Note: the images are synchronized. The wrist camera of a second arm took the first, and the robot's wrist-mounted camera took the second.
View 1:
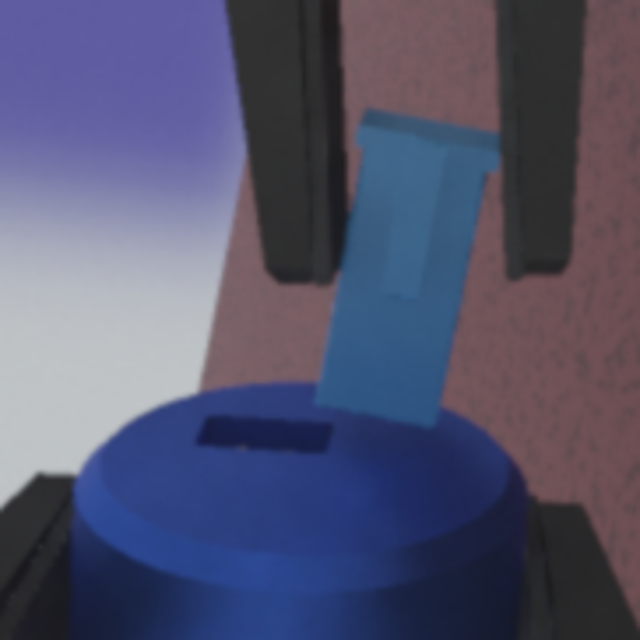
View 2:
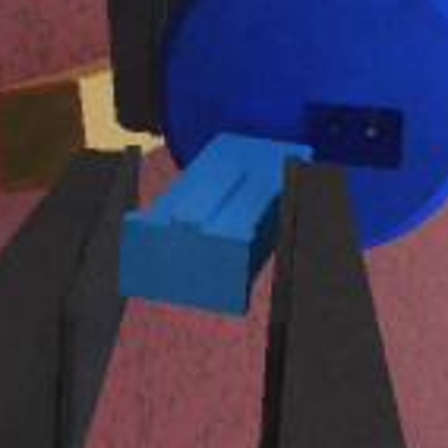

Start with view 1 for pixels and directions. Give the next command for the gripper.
Swing the held piece's back end 7° to the left and 3° away from the viewer, pivoting on its tip. Shift the held piece 10.2 mm to the left and 2.9 mm toward the viewer. Then push it straight in.

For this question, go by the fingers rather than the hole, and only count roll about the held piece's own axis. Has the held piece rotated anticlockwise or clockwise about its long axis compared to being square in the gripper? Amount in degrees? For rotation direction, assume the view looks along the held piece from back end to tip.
1° clockwise
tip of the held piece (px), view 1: (378, 403)
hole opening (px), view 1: (265, 433)
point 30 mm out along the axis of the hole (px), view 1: (284, 108)
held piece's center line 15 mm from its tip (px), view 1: (407, 251)
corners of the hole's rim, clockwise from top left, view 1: (207, 414), (334, 422), (326, 454), (191, 445)
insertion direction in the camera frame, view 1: [-0.07, 0.99, 0.09]
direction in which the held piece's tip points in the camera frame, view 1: [-0.19, 0.97, 0.13]
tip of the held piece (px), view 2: (262, 167)
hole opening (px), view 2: (351, 135)
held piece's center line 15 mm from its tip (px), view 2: (221, 218)
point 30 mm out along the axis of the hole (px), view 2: (319, 261)
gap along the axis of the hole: 2.1 mm
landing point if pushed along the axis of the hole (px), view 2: (265, 159)
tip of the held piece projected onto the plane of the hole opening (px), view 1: (376, 424)

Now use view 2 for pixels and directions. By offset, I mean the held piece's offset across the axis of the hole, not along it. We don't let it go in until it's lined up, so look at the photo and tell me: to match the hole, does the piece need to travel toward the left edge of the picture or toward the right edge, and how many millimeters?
Toward the right edge, 8.6 mm

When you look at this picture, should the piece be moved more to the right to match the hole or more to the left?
right
